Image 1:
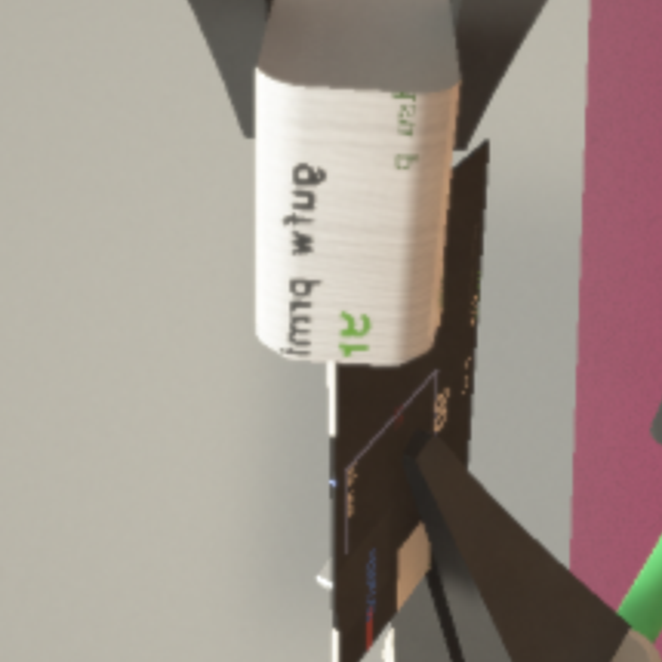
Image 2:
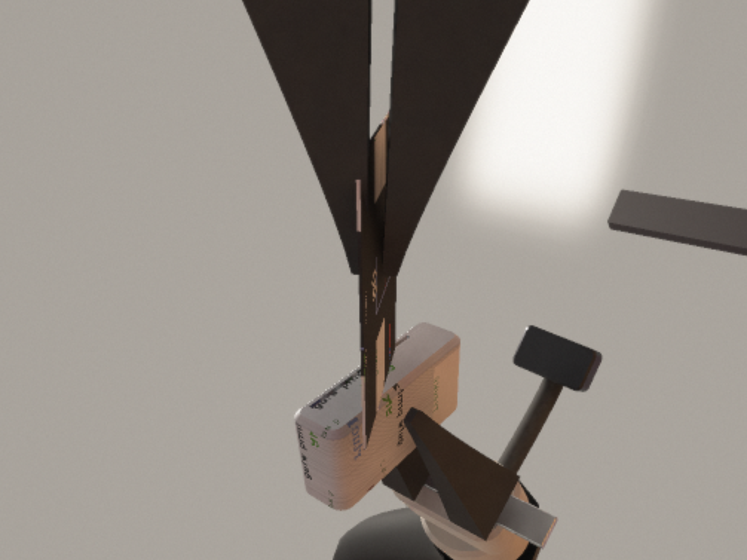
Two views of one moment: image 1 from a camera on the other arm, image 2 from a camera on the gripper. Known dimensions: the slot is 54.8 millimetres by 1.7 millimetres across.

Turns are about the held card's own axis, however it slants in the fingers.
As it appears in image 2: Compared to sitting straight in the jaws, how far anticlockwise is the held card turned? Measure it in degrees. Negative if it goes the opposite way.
-10
